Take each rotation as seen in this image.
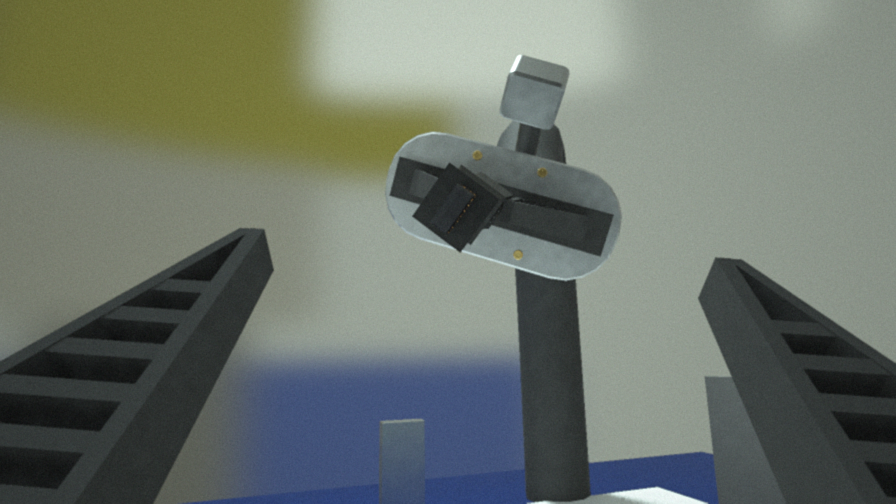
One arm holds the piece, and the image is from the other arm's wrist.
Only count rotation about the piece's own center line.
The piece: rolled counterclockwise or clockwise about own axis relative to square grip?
Clockwise
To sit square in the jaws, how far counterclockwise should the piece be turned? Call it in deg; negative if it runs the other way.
+21
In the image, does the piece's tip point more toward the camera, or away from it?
Toward
